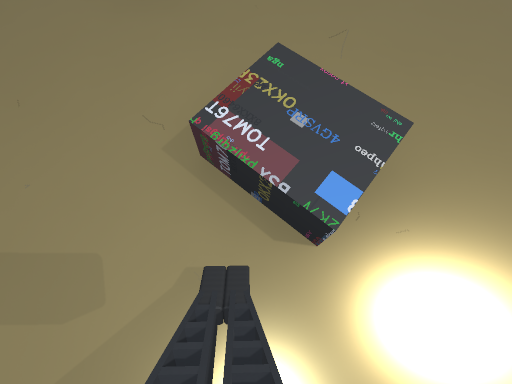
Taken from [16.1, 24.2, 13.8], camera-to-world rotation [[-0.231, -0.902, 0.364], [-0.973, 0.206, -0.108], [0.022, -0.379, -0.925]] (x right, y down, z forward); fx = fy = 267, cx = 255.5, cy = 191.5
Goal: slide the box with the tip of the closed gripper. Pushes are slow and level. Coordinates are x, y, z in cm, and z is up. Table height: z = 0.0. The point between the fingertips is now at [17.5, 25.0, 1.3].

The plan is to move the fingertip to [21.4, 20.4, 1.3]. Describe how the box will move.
It slides, and turns counterclockwise by about 15° (seen from above).
